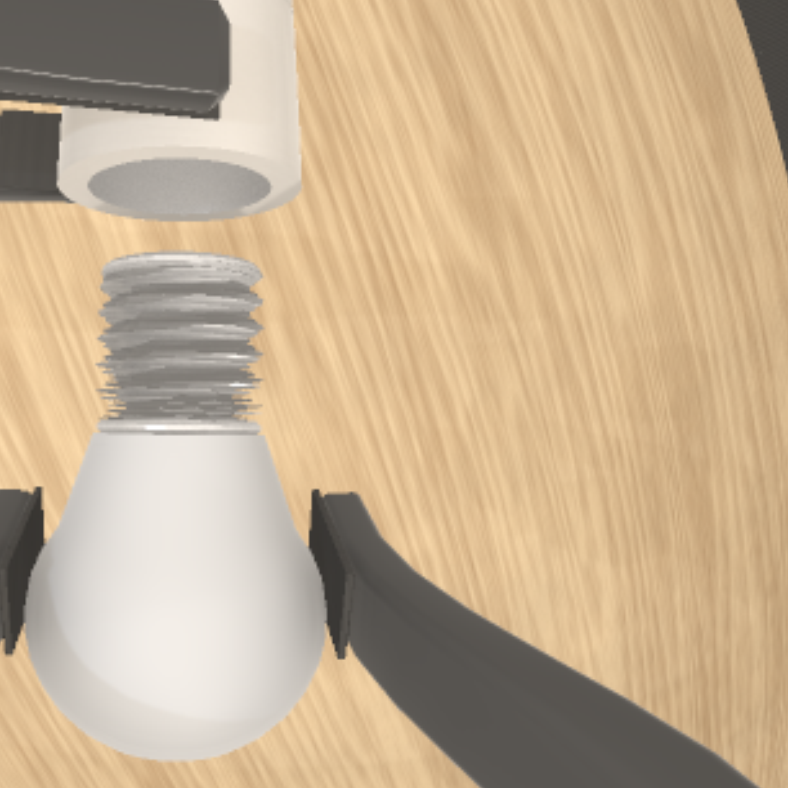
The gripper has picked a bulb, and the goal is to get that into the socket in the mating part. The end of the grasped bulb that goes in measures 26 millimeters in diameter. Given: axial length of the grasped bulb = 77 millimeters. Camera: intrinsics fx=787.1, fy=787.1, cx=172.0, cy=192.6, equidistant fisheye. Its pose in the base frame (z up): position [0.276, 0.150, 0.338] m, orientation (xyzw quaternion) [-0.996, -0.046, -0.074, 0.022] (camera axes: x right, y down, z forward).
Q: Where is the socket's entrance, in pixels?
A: (179, 189)
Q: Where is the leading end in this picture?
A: (181, 268)
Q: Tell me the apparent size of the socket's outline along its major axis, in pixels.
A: 183 px
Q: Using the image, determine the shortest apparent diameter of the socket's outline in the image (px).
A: 56 px
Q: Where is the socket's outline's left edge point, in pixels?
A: (88, 188)
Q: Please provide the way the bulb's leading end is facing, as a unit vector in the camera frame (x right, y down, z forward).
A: [0.02, -0.95, 0.30]
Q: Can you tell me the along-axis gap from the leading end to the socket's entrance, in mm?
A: 9 mm
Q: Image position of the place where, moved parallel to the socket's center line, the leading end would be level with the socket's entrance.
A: (182, 211)
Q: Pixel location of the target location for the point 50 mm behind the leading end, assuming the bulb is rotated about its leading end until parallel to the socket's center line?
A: (177, 588)
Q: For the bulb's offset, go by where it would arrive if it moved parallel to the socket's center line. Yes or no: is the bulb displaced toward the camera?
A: No
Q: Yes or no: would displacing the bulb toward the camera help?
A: Yes
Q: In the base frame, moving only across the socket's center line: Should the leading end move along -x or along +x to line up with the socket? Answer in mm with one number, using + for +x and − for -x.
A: -2
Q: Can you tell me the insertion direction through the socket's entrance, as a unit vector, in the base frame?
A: [-0.03, 0.97, -0.26]
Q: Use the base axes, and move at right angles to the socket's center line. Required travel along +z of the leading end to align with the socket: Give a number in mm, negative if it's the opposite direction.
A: 11
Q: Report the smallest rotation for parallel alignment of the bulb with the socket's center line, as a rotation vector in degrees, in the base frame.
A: [0, 0, 0]
